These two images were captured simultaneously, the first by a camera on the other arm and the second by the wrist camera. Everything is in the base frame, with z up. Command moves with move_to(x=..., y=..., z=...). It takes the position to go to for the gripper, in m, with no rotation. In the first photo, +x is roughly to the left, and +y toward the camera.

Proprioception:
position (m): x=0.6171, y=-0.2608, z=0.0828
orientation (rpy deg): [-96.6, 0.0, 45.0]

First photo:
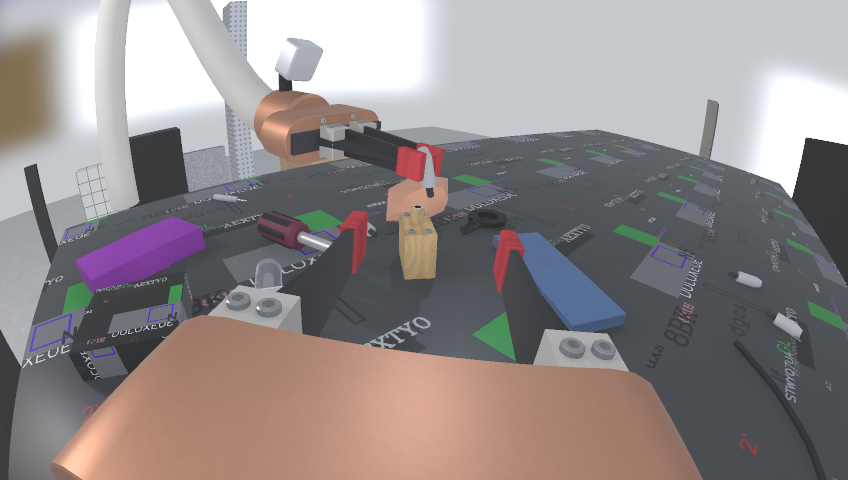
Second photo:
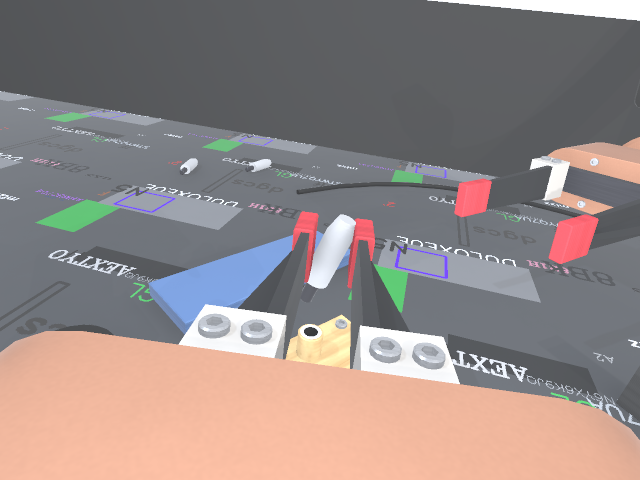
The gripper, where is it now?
x=0.6171, y=-0.2608, z=0.0828
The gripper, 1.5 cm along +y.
move_to(x=0.6171, y=-0.2458, z=0.0828)
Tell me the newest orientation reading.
[-96.6, 0.0, 45.0]
